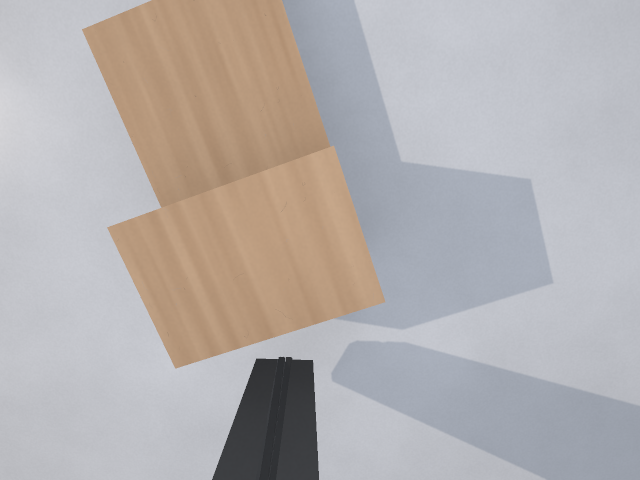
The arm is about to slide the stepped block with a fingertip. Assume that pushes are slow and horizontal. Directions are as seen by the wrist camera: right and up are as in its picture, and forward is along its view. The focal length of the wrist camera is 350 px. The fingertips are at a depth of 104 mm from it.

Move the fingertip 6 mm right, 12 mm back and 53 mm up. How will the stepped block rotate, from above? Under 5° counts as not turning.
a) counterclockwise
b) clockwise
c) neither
a

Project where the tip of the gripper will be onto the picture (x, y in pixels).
(303, 191)

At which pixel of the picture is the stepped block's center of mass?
(248, 193)

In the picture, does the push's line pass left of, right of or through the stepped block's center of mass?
Right of it
